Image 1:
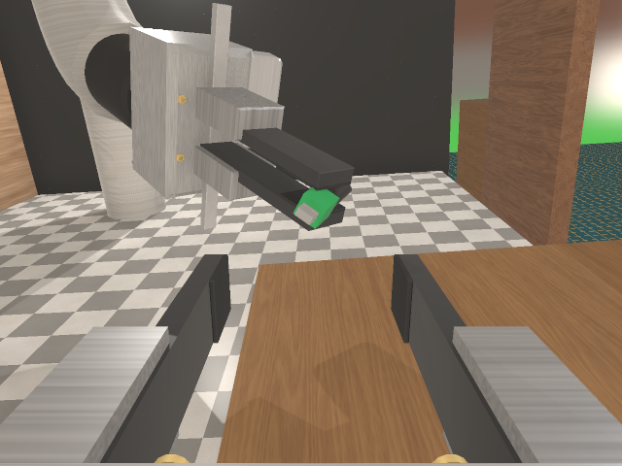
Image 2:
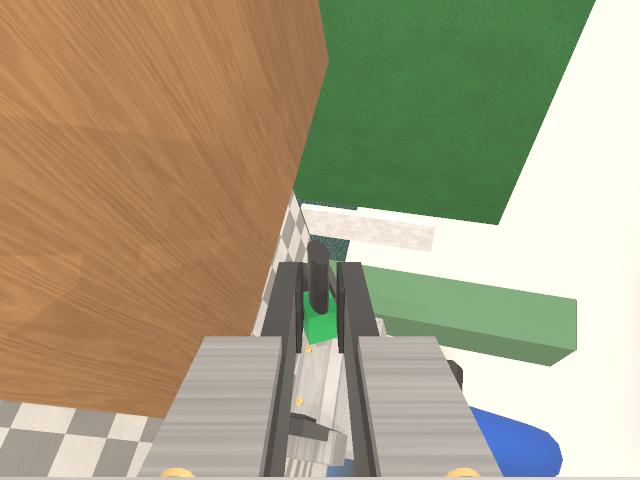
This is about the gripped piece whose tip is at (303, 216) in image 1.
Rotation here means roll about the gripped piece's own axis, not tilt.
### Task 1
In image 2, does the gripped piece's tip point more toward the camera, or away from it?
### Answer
Away
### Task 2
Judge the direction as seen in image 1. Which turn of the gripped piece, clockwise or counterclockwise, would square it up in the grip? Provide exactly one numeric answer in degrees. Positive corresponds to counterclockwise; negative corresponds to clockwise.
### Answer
17.9
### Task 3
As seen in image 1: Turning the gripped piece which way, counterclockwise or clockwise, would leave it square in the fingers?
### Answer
Counterclockwise
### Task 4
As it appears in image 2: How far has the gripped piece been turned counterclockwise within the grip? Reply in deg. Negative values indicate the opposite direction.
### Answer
17.9
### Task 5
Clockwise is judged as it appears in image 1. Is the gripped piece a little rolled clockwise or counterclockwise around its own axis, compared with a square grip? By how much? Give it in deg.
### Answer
Clockwise, 17.9°
